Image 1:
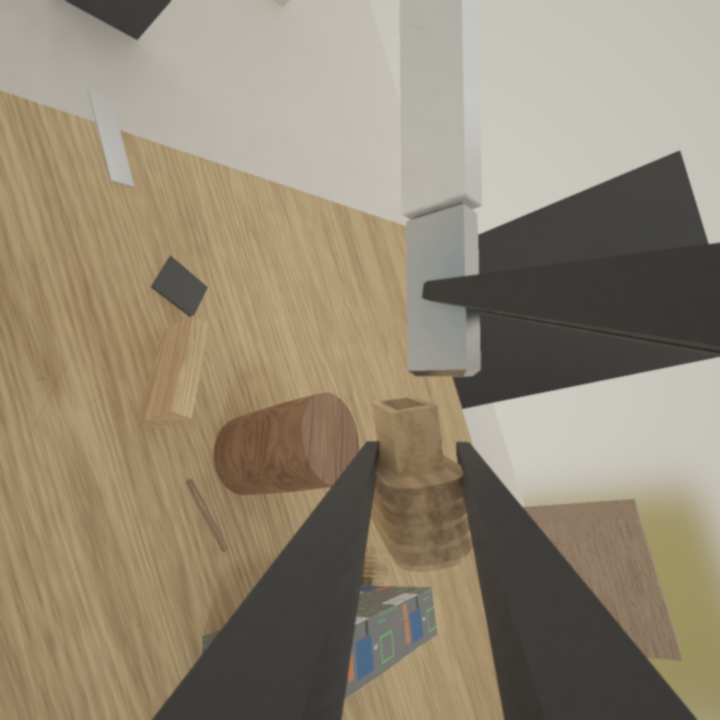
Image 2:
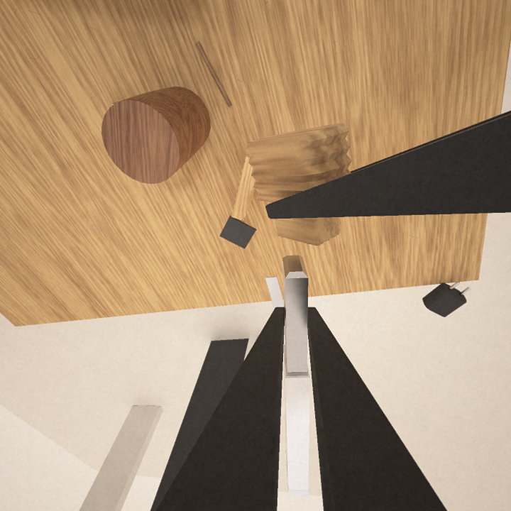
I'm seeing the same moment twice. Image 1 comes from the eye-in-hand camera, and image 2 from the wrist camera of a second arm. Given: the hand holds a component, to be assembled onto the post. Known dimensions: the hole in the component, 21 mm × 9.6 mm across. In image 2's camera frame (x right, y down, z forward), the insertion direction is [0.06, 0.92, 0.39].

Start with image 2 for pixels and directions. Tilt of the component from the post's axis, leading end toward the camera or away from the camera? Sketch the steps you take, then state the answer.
If it were straight, the component would be seen about 71° from end-on
It's seen about 68° from end-on
Its tail end leans 71 - 68 = 3° toward the camera, so its leading end points away from the camera
Final answer: away
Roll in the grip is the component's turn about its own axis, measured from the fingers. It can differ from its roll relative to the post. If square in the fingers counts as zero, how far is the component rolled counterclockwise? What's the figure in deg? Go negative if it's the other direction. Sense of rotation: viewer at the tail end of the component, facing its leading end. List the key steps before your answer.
Across its leading end, its midline runs from (295, 241) to (318, 229)
Square in the fingers, that would run from (300, 241) to (314, 229)
So it's rolled about 18° clockwise
Final answer: -18
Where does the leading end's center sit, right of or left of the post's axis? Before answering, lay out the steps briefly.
Leading end at (307, 235), post at (294, 262)
Gap along the axis ≈ 8.4 mm
Pushed straight on, it lands at (307, 252)
Its miss has a component of 12.8 px right
Scale that way ≈ 2.28 px/mm
Offset = 12.8 / 2.28 = 5.6 mm
Final answer: right
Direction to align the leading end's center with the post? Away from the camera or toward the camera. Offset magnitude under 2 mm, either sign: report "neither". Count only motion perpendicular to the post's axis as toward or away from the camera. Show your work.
Image 2: leading end at (307, 235), post at (294, 262)
Image 1: leading end at (402, 403), post at (443, 376)
Let g be the gap along the axis, d the offset away from image 2's camera, and s the offset to the right in image 2
s ≈ 5.6 mm
In image 2 it looks 12.4 mm out along the axis: 0.91 g + 0.42 d - 0.01 s = 12.4
In image 1 it looks -12.9 mm across the axis (right is positive): -0.92 d - 0.4 s = -12.9
Solving: g = 8.3 mm, d = 11.6 mm
Final answer: toward
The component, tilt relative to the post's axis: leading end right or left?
right
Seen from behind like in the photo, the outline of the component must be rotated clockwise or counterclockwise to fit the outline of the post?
clockwise
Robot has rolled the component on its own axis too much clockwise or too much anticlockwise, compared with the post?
anticlockwise
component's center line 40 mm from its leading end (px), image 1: (416, 526)
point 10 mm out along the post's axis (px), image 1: (443, 408)
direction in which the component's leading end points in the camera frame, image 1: [-0.12, -0.99, -0.05]
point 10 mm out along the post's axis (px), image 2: (294, 240)
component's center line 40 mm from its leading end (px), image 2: (292, 141)
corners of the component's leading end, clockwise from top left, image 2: (276, 236), (298, 225), (341, 233), (317, 246)
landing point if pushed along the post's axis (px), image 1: (401, 376)
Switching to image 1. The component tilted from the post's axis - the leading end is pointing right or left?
left
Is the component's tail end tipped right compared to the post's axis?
yes
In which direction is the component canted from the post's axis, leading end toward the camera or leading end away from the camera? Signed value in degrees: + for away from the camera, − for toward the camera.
-7
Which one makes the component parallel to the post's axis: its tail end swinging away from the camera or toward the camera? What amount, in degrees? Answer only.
toward, 7 deg
